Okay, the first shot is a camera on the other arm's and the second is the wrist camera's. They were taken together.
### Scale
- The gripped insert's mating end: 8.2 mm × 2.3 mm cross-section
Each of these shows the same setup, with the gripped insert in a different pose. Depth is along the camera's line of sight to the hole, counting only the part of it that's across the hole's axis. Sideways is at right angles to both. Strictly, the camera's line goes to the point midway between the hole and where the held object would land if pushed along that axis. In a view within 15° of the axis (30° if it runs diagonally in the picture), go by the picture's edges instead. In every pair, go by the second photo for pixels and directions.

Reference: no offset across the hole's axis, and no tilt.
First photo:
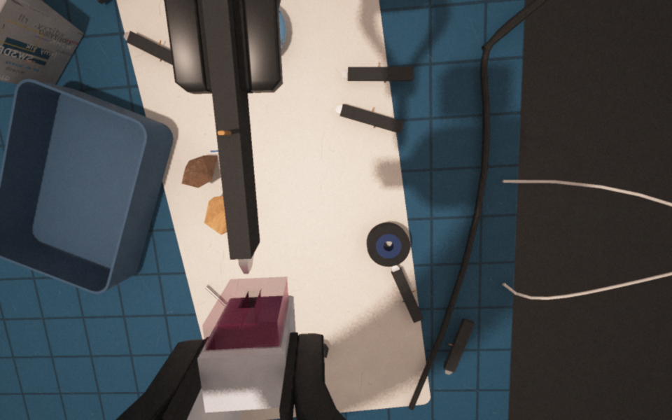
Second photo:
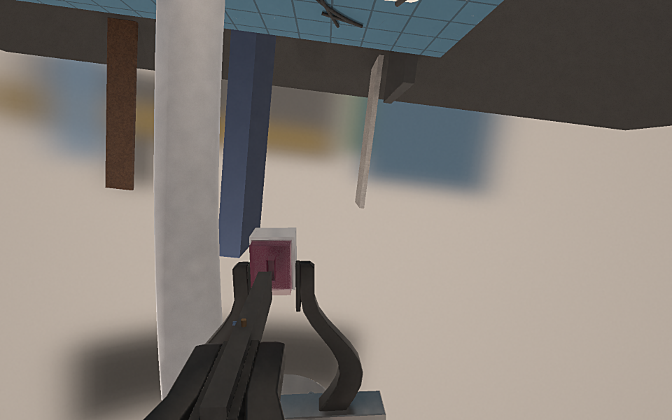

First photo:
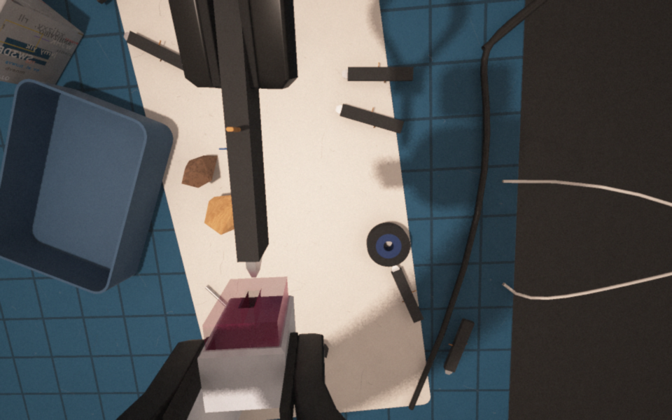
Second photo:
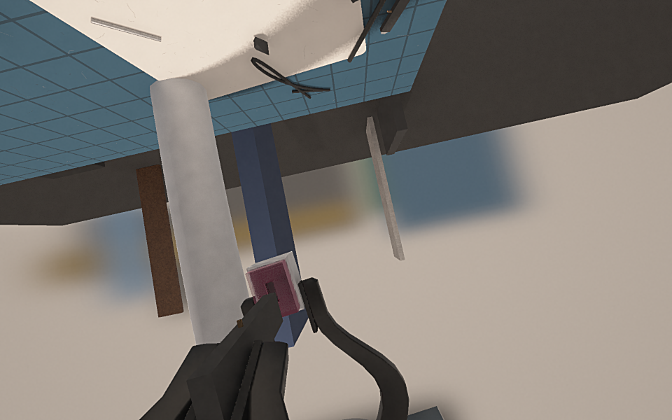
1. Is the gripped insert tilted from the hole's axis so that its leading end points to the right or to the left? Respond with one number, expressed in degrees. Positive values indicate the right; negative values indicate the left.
-1
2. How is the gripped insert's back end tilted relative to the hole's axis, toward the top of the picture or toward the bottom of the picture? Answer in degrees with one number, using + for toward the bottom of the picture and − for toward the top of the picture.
0
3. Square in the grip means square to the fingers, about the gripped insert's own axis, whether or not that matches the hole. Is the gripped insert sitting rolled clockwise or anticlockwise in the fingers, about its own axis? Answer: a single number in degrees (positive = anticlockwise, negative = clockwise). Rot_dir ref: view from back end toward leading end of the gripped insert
+16
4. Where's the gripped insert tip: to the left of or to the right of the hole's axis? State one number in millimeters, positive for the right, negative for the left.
+3.7
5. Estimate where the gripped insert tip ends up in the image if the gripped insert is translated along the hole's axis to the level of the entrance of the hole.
(279, 298)
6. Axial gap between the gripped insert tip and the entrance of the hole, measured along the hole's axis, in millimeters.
8.5 mm

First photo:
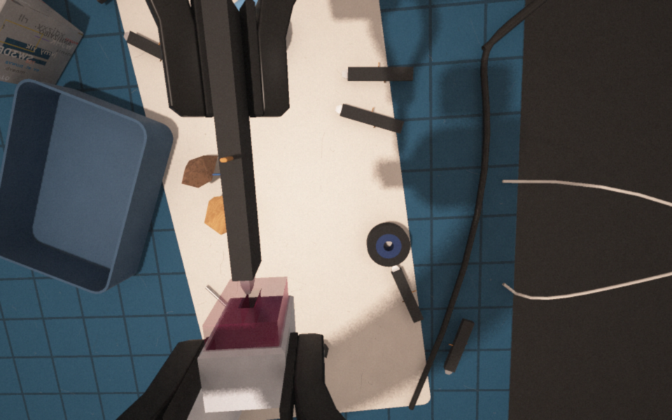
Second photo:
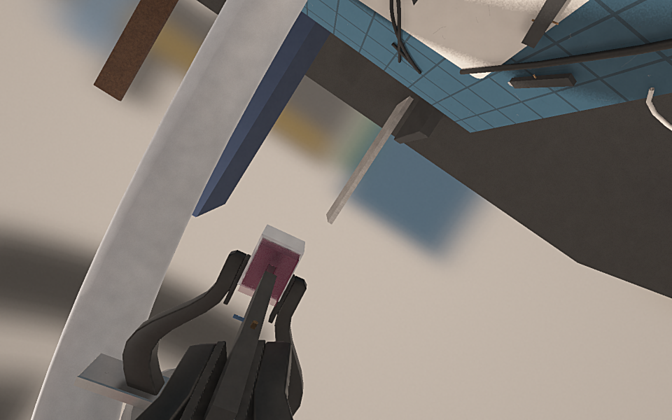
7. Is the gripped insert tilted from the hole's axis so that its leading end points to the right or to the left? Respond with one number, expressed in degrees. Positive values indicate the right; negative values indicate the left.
0
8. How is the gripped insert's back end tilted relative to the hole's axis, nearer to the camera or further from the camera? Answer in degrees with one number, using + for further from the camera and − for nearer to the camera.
0
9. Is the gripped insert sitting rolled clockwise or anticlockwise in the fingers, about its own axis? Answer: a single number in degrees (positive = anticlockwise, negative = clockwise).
-26
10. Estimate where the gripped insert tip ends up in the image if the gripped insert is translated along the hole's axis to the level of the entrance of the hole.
(267, 276)
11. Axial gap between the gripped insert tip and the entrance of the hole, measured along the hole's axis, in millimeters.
2.4 mm
